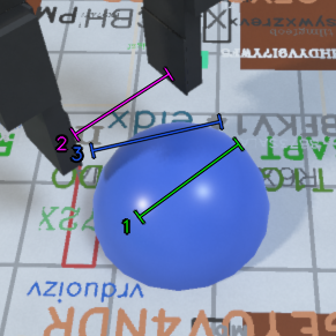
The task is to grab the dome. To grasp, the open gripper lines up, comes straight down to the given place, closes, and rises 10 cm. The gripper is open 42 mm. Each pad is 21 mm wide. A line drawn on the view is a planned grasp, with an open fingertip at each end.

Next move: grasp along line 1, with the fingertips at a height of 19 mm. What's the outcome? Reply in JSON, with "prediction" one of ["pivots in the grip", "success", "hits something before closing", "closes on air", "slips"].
{"prediction": "hits something before closing"}
